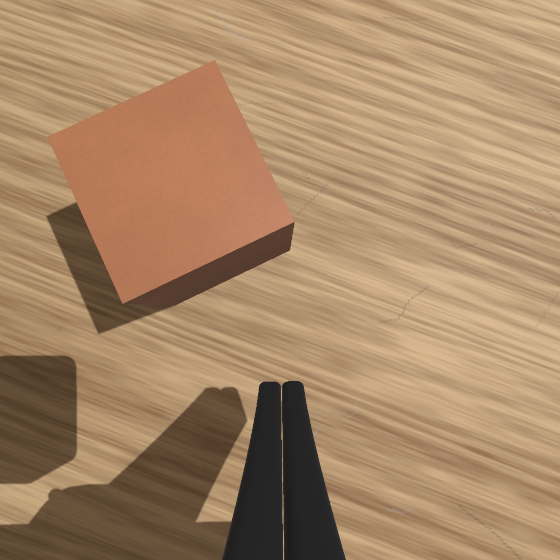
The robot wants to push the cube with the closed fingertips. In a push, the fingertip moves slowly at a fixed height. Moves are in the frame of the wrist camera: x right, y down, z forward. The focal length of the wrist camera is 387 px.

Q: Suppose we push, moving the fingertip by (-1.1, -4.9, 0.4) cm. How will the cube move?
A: It slides, and turns counterclockwise by about 15° (seen from above).

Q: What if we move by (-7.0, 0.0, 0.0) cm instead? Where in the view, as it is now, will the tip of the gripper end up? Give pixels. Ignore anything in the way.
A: (30, 403)

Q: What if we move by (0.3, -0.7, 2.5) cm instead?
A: (288, 360)

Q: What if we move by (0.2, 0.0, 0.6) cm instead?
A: (288, 396)

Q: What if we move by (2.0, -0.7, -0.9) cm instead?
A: (359, 386)

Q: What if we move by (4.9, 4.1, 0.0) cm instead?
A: (459, 550)

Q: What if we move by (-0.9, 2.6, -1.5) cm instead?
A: (242, 531)
